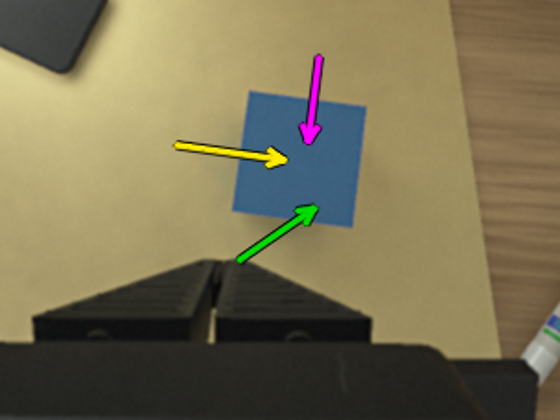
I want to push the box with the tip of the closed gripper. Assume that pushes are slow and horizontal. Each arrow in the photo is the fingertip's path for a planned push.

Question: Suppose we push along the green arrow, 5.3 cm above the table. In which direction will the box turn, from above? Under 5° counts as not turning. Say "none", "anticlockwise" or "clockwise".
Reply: anticlockwise
